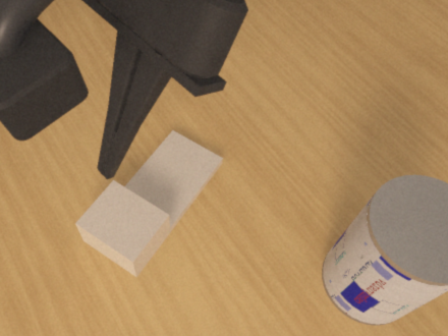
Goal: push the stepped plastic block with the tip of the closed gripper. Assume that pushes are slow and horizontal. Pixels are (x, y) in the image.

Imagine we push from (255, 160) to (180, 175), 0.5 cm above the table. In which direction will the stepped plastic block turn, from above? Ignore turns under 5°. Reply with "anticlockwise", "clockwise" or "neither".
anticlockwise
